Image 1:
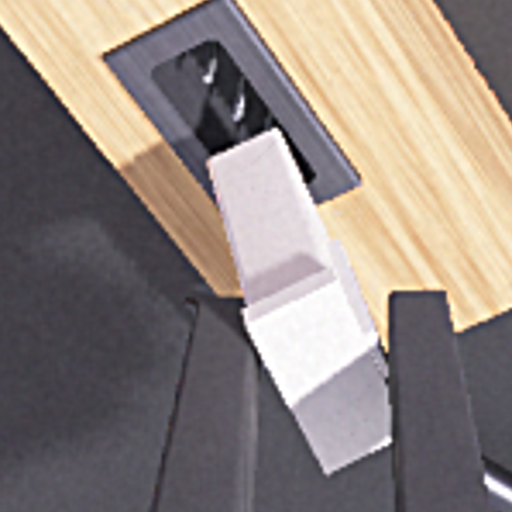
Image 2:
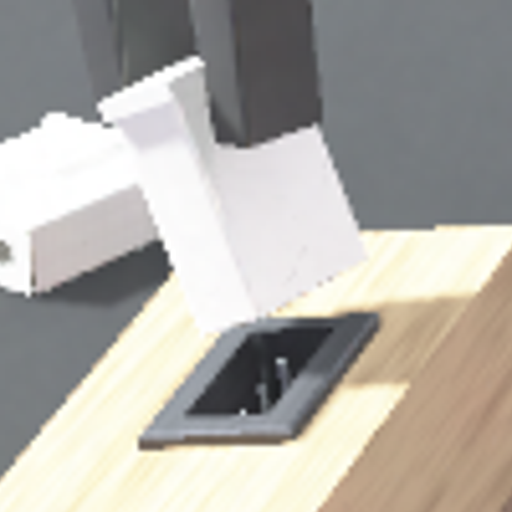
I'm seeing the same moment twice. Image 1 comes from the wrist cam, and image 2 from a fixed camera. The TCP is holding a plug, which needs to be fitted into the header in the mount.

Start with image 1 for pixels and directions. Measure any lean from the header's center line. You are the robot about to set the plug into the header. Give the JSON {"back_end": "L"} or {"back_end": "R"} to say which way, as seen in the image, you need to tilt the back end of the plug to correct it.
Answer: {"back_end": "L"}
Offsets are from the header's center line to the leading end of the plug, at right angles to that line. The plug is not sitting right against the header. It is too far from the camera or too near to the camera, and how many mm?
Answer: Too far from the camera, by 7.6 mm.
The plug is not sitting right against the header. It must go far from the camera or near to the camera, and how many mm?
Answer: Near to the camera, by 7.6 mm.
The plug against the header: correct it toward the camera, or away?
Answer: toward the camera
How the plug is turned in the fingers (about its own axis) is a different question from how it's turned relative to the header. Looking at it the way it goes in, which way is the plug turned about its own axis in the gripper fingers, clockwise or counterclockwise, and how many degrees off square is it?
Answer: 18.1° counterclockwise
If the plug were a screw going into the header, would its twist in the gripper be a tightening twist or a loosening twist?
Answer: It would be a loosening twist of 18.1 degrees.
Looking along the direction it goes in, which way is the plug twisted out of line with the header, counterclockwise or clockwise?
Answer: It's twisted 11.9° clockwise out of line.
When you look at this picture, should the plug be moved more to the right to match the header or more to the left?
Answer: left
